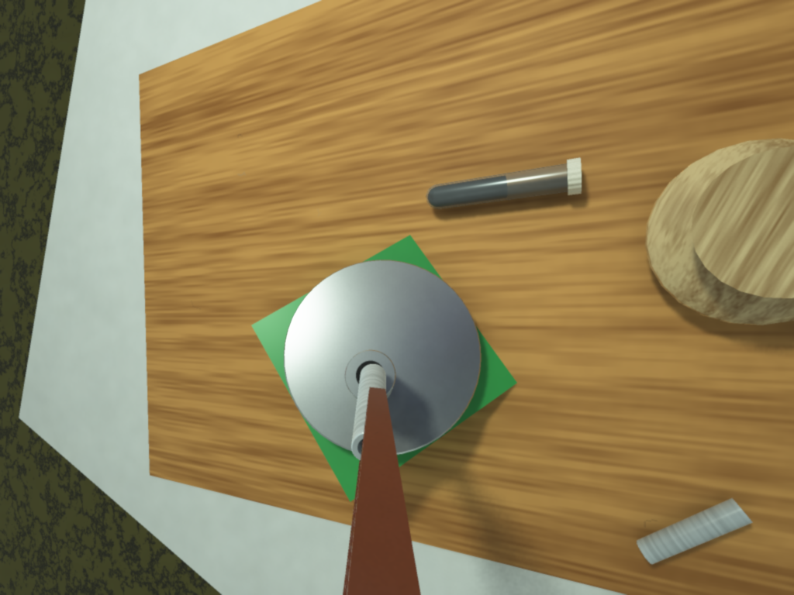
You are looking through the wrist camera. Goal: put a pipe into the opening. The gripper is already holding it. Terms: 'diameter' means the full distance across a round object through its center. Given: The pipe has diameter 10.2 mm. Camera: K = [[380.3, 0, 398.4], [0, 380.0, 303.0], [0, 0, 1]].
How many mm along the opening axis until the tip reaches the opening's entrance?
Hard to tell when looking along the axis: about 0 to 9 mm. A side view would help.
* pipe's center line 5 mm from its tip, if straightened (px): [372, 374]
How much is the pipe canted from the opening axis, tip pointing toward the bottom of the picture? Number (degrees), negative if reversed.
-32.3
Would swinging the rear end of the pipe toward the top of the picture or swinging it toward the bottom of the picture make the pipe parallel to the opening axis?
up
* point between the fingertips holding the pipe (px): [372, 421]
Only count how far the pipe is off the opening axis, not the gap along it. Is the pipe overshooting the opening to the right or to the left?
right
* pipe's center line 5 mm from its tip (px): [372, 381]
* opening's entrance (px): [370, 375]
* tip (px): [373, 375]
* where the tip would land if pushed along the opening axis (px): [373, 377]
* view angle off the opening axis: 7.0°
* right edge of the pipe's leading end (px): [385, 375]
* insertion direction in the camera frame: [-0.05, 0.30, 0.95]
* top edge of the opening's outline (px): [370, 360]
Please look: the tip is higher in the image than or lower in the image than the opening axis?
lower
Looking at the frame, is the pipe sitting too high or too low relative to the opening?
Too low
